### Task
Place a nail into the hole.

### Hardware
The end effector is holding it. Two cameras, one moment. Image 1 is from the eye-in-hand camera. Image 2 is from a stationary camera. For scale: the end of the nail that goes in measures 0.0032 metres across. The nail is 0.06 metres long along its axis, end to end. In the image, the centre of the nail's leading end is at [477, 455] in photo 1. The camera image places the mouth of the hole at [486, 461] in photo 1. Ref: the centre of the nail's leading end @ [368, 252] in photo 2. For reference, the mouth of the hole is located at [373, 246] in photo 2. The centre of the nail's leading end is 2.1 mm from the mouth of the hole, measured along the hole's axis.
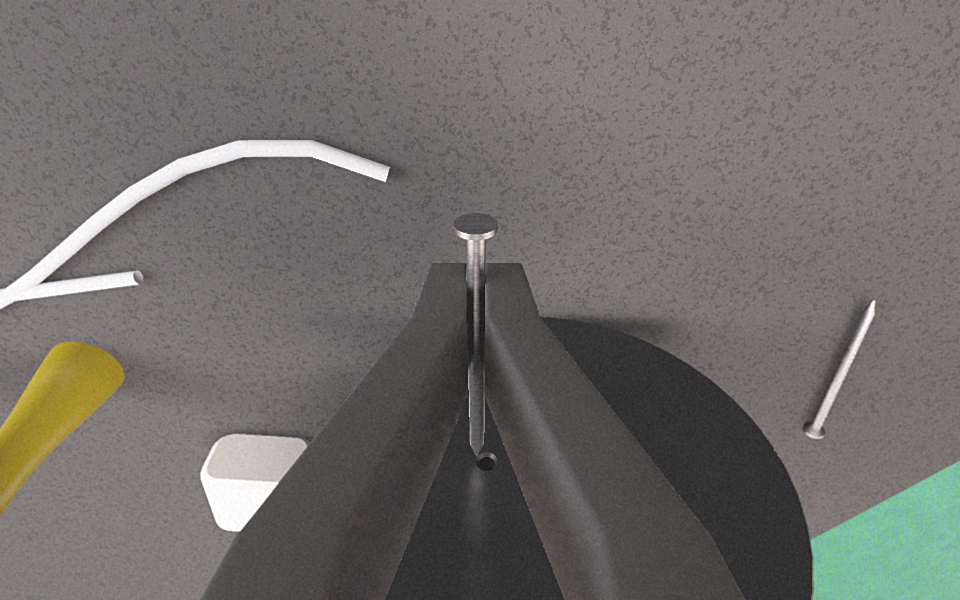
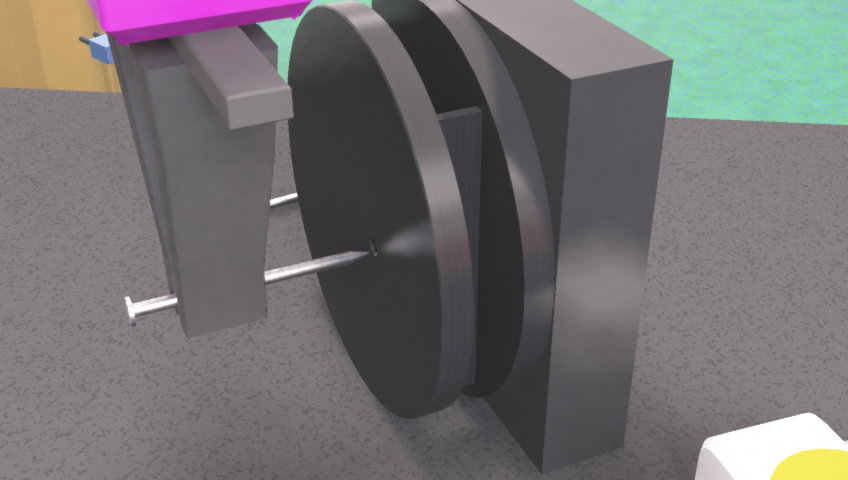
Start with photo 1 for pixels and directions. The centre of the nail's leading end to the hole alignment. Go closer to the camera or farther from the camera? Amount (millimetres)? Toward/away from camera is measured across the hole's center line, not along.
0.1 mm closer

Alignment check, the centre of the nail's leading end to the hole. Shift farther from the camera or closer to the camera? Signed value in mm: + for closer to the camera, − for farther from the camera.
0.1

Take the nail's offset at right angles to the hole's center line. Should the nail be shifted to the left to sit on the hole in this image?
No

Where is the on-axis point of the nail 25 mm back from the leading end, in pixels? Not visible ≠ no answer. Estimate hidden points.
[476, 377]

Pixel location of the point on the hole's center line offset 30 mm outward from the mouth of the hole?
[488, 367]

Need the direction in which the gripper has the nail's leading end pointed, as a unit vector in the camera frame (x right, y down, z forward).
[0.00, 0.80, 0.61]

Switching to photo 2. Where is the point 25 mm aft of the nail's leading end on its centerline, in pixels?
[272, 276]

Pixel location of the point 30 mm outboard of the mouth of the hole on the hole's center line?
[257, 274]

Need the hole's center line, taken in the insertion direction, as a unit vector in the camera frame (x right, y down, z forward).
[0.91, -0.22, 0.34]

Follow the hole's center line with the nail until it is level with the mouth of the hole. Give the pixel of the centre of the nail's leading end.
[376, 251]

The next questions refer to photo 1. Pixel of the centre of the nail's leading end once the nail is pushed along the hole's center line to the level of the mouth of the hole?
[477, 461]
